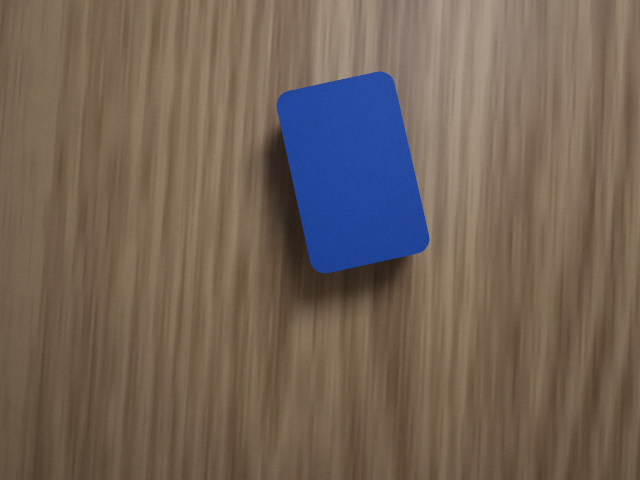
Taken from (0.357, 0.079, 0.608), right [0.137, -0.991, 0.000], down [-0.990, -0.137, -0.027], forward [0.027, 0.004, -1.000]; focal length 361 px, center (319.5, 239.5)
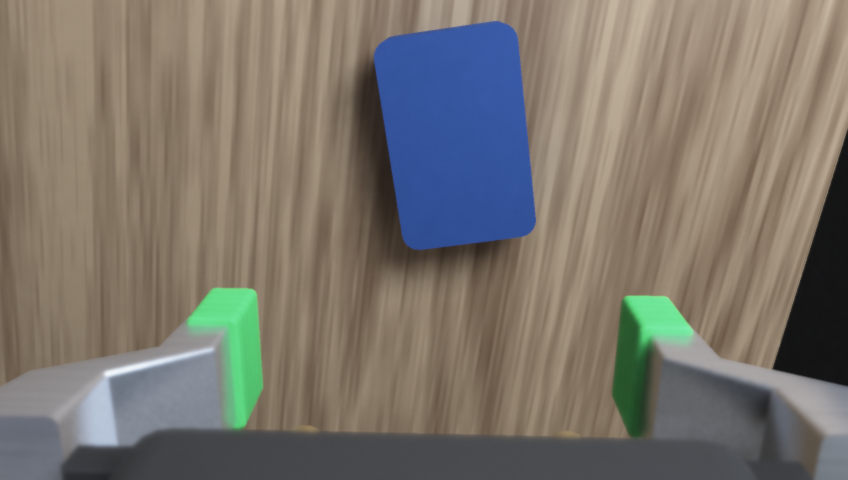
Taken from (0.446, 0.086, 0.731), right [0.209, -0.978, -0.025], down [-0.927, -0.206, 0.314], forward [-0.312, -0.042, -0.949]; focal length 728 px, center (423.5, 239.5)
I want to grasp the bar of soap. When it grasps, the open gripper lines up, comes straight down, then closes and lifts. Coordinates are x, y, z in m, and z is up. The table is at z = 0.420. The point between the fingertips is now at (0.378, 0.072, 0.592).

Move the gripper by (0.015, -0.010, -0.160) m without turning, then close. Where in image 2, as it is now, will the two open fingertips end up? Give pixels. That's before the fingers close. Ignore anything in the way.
(381, 142) and (562, 145)

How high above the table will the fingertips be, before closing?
0.011 m

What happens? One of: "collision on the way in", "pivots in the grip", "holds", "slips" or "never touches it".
holds
